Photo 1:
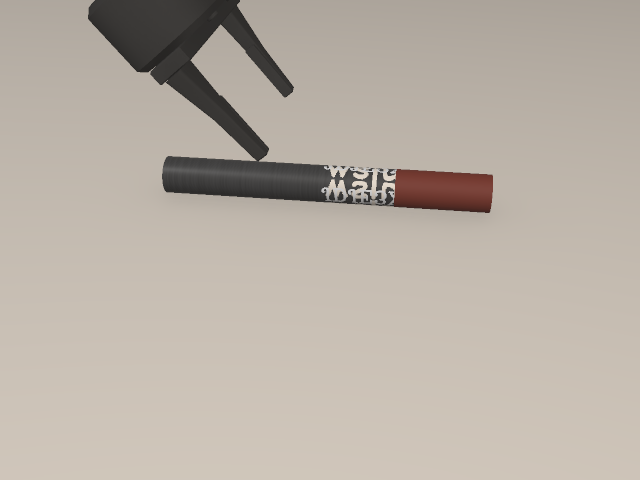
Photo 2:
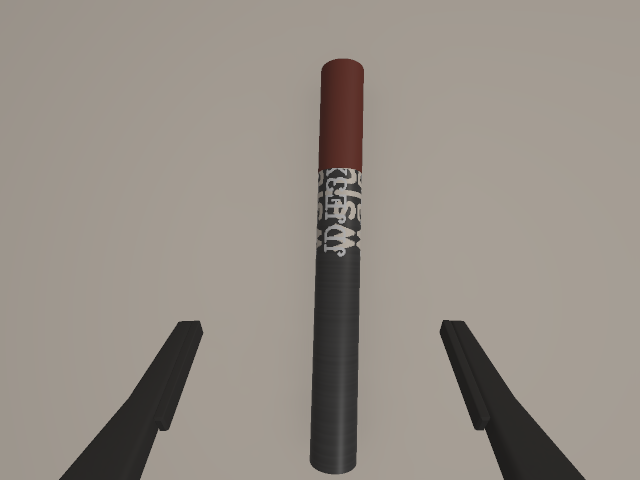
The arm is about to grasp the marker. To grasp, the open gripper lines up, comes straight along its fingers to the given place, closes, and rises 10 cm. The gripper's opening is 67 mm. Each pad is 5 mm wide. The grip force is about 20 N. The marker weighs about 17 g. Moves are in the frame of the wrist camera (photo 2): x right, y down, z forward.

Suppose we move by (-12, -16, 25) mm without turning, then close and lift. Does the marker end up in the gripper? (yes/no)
yes
